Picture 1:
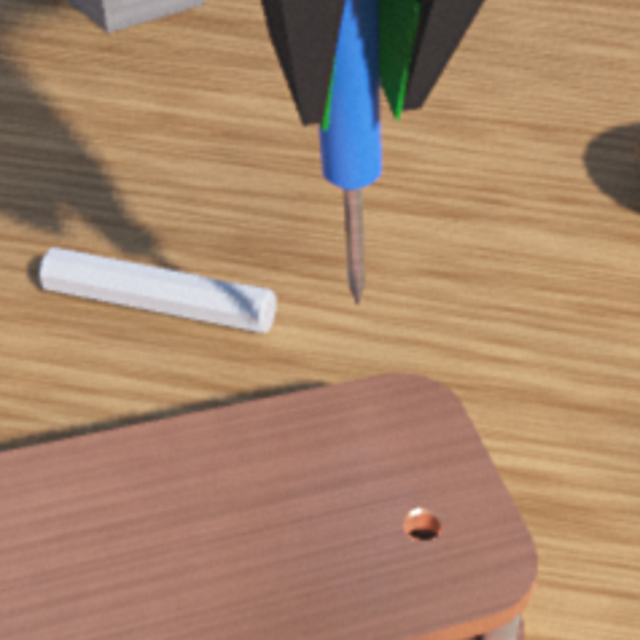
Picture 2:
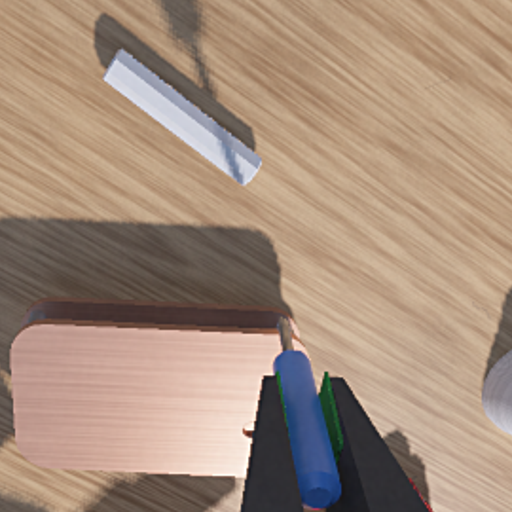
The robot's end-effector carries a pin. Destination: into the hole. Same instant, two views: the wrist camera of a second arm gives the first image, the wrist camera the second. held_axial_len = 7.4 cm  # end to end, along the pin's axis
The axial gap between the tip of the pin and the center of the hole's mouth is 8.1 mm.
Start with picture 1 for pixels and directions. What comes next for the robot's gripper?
Swing the pin's back end 2° right and 3° away from the camera, pivoting on its tip. Move the pin 11.1 mm right and 38.2 mm towards the camera. Then guide it straight in.
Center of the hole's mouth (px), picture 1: (423, 525)
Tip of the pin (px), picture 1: (357, 304)
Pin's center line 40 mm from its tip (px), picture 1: (347, 87)
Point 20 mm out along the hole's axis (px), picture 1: (430, 427)
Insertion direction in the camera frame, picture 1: [-0.06, 0.72, 0.69]
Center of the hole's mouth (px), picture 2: (251, 430)
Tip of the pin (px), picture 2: (281, 317)
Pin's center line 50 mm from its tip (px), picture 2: (302, 422)
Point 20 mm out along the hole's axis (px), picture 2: (259, 468)
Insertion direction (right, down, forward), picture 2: [0.01, -0.51, 0.86]
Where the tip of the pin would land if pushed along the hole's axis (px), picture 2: (277, 305)
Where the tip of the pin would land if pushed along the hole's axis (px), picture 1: (357, 341)
